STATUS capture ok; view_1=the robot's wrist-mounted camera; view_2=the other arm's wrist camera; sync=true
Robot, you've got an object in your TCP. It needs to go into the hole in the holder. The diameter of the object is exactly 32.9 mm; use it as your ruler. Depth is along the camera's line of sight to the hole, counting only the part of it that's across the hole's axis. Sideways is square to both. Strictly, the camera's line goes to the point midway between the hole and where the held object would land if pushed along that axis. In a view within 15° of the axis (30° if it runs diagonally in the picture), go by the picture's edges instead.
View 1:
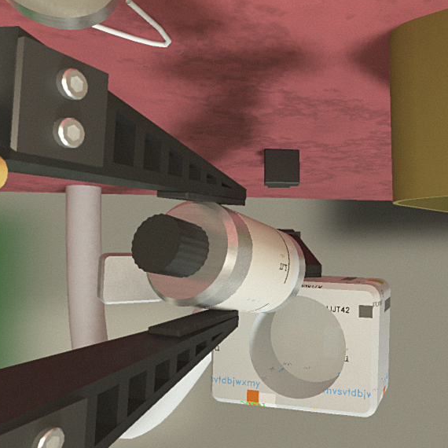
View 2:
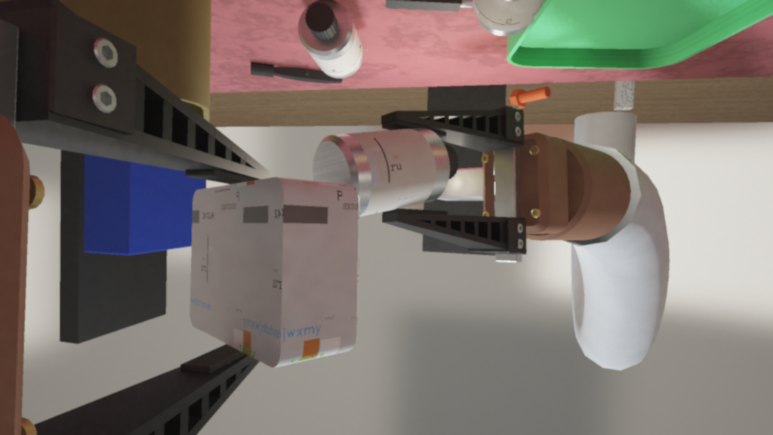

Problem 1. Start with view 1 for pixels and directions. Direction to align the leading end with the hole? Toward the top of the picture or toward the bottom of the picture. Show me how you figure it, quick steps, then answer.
Leading end at [269, 271], hole at [296, 346]
Gap along the axis ≈ 8.2 mm
Pushed straight in, it lands at [278, 269]
Its miss has a component of 78.2 px toward the top of the picture
Scale that way ≈ 2.42 px/mm
Offset = 78.2 / 2.42 = 32.3 mm
Answer: Down
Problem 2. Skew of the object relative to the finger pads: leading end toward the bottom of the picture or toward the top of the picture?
Down
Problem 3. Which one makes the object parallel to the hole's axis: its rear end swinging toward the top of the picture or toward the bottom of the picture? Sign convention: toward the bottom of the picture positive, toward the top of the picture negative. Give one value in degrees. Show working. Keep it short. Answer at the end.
Leading end at [269, 271]
50 mm back along its center line: [184, 250]
If it were straight, that would be at [196, 285]
The difference has a component of 38.3 px toward the top of the picture
At about 3.37 px/mm, that's 38.3 / 3.37 = 11.4 mm
Its rear end leans asin(11.4 / 50) = 13° that way, so its leading end points toward the bottom of the picture
Answer: 13
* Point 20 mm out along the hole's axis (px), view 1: [276, 360]
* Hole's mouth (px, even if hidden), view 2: [298, 260]
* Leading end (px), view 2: [330, 178]
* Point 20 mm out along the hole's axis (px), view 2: [340, 258]
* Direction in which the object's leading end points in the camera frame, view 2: [-0.79, 0.18, -0.58]
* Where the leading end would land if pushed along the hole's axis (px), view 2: [312, 176]
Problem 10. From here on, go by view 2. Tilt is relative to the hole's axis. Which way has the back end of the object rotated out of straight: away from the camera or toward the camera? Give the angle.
Toward the camera, 6°
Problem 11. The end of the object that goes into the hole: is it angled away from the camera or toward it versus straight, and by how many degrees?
Away from the camera, 6°
